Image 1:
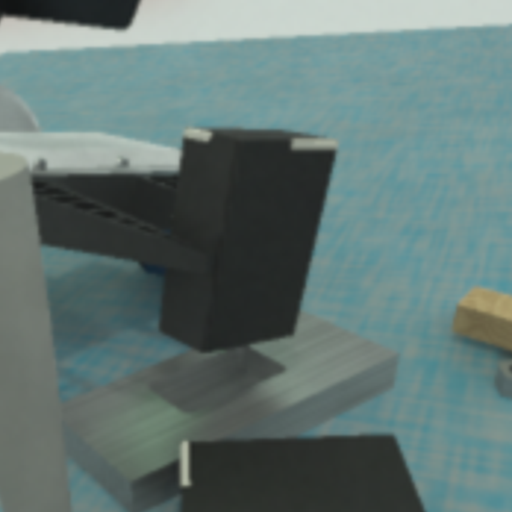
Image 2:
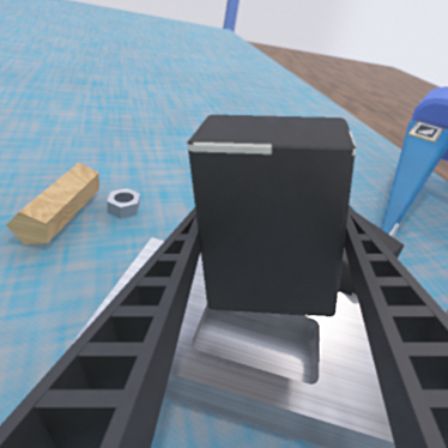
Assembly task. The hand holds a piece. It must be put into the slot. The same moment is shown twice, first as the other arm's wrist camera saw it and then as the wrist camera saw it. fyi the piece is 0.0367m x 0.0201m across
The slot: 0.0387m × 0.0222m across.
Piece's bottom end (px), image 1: (227, 333)
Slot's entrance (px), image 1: (216, 377)
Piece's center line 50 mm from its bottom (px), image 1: (262, 139)
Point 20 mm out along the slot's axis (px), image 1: (216, 316)
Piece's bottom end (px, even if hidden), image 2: (273, 286)
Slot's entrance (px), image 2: (260, 332)
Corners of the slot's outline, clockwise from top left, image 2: (213, 288), (320, 320), (318, 387), (188, 347)
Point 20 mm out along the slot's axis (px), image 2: (275, 289)
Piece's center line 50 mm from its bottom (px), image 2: (273, 133)
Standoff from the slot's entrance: 16.0 mm
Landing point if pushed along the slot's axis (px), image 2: (262, 320)
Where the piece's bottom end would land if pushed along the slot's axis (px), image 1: (227, 382)
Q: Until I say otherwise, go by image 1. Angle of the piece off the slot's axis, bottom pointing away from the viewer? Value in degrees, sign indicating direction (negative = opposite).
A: -8.7
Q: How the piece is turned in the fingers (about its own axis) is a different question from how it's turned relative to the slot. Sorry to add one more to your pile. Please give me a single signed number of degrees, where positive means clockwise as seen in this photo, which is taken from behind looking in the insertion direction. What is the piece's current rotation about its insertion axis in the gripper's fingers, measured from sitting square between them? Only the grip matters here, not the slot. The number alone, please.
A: 4.4
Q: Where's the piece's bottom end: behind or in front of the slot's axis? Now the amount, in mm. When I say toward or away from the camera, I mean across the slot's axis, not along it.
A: In front, 3.2 mm
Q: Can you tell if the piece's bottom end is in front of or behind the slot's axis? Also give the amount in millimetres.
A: In front, 3.2 mm
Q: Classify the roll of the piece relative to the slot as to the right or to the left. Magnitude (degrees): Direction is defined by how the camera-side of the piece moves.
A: Right, 4.4°
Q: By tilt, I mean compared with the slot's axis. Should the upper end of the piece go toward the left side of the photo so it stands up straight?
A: Yes
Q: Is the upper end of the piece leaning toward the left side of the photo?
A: No
